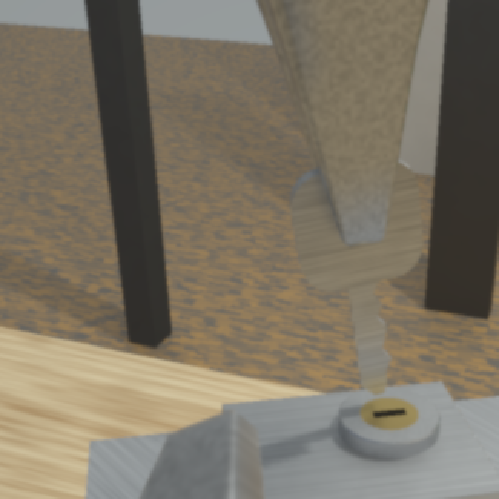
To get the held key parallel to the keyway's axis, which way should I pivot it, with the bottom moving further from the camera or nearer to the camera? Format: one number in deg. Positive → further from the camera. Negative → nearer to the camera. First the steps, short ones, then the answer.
Bottom at (378, 391)
30 mm back along its center line: (364, 276)
If it were straight, that would be at (384, 271)
The difference has a component of 4.4 px nearer to the camera
At about 1.96 px/mm, that's 4.4 / 1.96 = 2.2 mm
Its rear end leans asin(2.2 / 30) = 4° that way, so its bottom points further from the camera
=> -4
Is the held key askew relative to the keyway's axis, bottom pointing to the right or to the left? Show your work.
Bottom at (378, 391)
30 mm back along its center line: (364, 276)
If it were straight, that would be at (384, 271)
The difference has a component of 19.5 px to the left
At about 4.74 px/mm, that's 19.5 / 4.74 = 4.1 mm
Its rear end leans asin(4.1 / 30) = 8° that way, so its bottom points to the right
=> right
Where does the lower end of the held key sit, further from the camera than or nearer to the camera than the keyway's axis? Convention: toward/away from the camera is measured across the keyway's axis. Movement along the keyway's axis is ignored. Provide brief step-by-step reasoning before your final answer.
Bottom at (378, 391), keyway at (389, 413)
Gap along the axis ≈ 3.6 mm
Pushed straight in, it lands at (377, 404)
Its miss has a component of 8.4 px further from the camera
Scale that way ≈ 2.4 px/mm
Offset = 8.4 / 2.4 = 3.5 mm
=> further
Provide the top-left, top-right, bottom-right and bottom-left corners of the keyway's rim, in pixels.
(371, 412), (404, 408), (407, 414), (374, 418)
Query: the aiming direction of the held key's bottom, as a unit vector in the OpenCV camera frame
[0.13, 0.82, 0.55]
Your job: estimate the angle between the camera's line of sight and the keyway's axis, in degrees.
56°
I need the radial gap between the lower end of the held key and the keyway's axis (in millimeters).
4.4 mm
